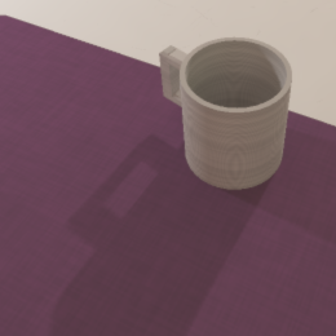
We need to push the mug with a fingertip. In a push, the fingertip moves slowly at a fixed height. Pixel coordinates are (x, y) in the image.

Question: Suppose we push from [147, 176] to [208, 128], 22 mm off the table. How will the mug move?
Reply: It slides, and turns clockwise by about 10° (seen from above).
